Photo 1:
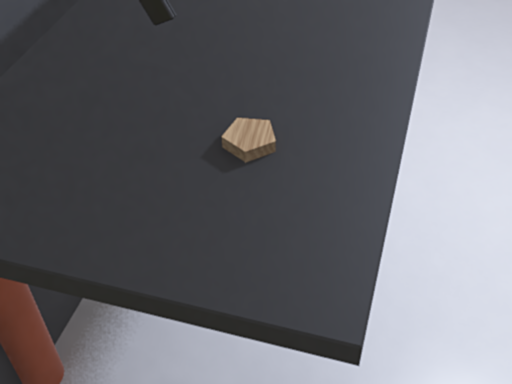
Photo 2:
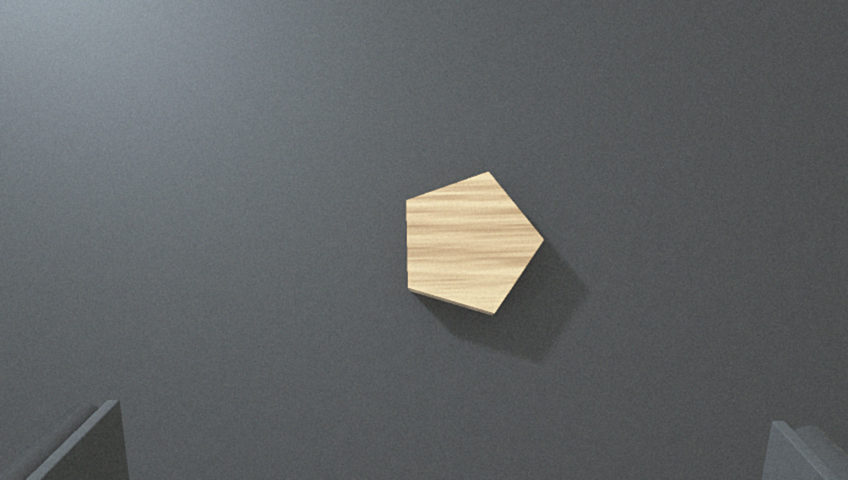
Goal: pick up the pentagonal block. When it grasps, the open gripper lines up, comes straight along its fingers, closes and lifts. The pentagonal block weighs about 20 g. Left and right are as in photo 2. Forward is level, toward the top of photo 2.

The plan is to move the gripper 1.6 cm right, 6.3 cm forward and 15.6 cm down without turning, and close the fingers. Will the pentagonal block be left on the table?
No.

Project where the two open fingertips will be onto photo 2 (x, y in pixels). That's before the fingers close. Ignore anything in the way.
(361, 239) and (599, 245)

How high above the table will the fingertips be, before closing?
1.1 cm

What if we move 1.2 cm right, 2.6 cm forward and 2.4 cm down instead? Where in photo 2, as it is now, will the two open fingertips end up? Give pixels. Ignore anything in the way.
(257, 306) and (750, 319)
